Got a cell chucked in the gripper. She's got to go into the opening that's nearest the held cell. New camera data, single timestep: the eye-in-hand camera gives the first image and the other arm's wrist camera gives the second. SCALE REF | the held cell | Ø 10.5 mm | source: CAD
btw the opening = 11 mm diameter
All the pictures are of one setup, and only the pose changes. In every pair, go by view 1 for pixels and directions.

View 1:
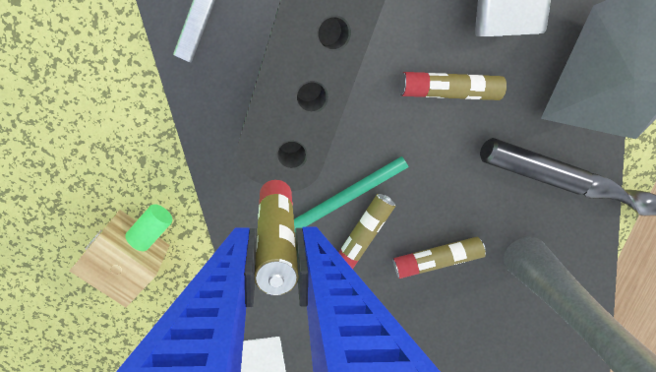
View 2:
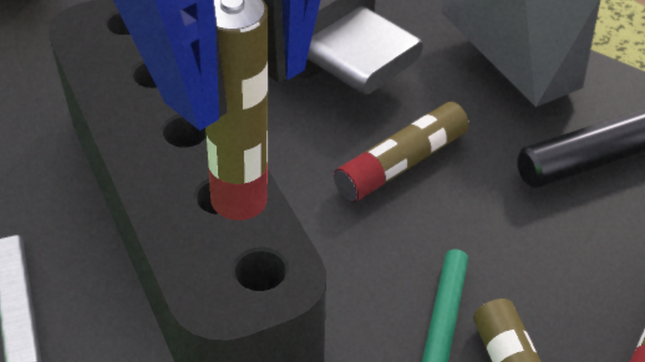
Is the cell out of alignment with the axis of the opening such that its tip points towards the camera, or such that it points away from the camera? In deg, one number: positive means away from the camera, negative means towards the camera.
-3
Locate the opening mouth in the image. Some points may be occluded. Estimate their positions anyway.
[291, 155]
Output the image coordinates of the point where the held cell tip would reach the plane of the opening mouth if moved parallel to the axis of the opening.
[275, 163]
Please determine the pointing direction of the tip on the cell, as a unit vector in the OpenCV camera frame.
[-0.03, -0.40, 0.92]
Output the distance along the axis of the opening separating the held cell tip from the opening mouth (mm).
29.4

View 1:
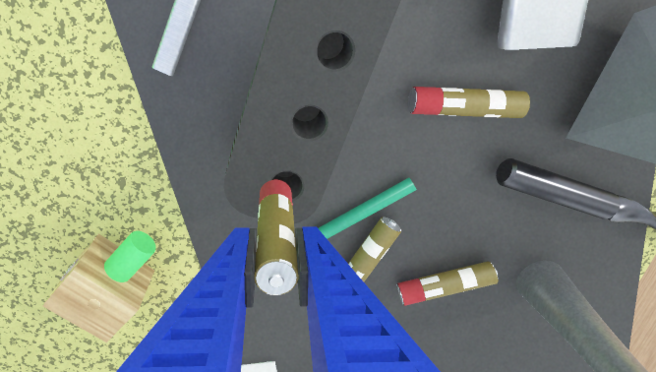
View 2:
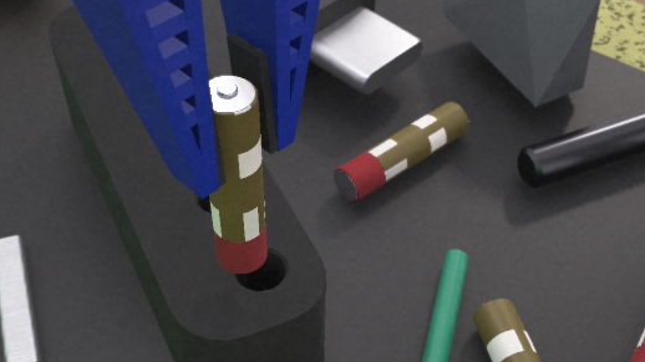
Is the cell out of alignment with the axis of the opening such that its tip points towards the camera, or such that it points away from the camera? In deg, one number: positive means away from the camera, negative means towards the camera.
0
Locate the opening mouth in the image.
[286, 186]
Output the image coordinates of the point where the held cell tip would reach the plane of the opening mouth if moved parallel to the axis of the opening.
[275, 184]
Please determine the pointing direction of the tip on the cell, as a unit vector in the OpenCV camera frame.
[-0.03, -0.40, 0.92]
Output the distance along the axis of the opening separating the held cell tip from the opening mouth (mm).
7.0
